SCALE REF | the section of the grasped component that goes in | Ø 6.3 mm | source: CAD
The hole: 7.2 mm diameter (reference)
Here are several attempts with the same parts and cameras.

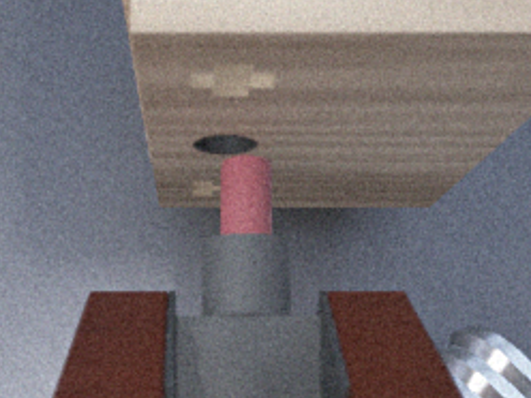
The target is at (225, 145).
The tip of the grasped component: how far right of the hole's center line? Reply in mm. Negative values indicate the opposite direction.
3
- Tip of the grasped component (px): (246, 163)

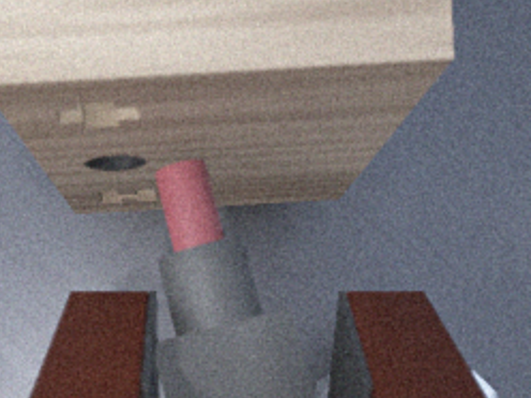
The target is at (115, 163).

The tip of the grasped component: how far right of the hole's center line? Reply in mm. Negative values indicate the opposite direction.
8
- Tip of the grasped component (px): (179, 167)

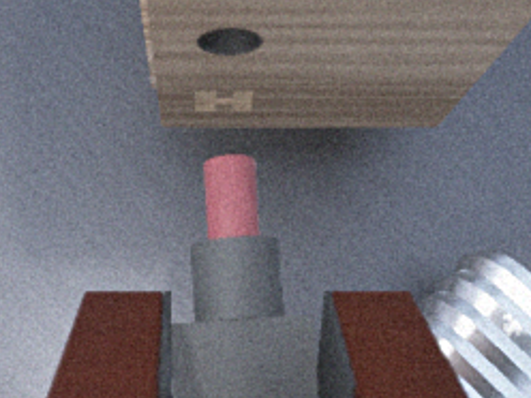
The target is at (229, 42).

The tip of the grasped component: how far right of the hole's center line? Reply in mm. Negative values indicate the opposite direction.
0
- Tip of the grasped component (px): (229, 162)

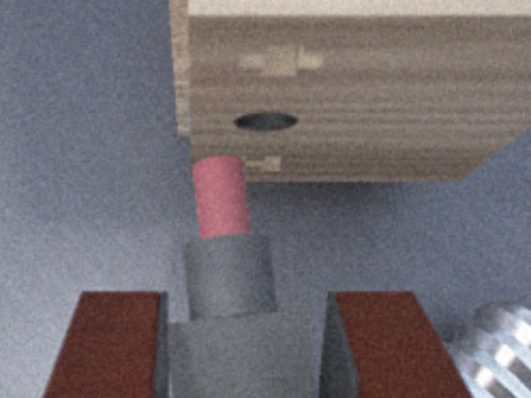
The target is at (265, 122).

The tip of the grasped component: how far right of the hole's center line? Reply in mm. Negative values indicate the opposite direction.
-6
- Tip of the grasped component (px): (218, 164)

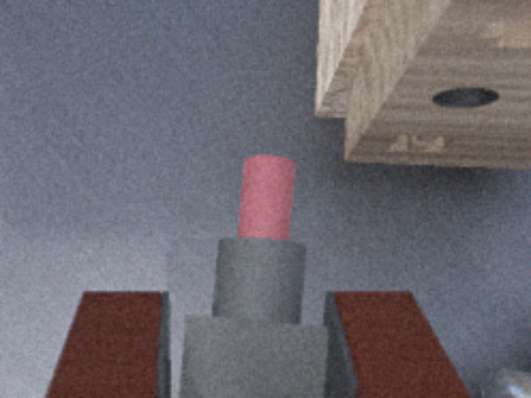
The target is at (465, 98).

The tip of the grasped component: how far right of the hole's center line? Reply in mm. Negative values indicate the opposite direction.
-23
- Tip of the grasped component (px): (270, 161)

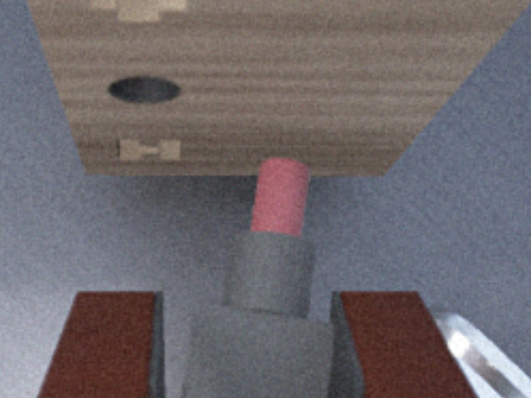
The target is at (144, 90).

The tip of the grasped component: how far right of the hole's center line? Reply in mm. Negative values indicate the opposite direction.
16
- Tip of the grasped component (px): (285, 168)

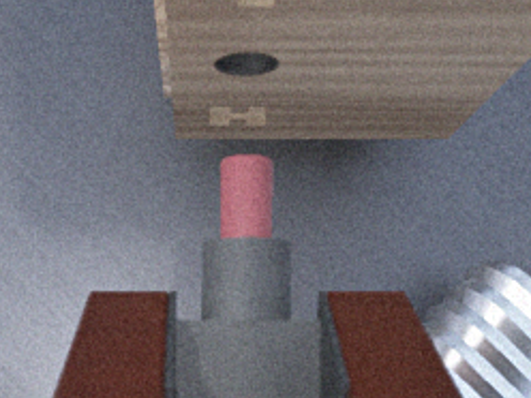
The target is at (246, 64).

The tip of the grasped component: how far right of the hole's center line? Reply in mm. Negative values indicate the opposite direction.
0
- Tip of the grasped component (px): (246, 161)

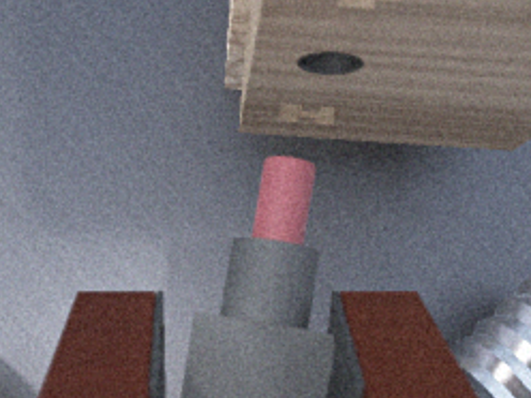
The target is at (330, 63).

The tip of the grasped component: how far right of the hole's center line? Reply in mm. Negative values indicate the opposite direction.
-4
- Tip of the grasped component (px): (290, 163)
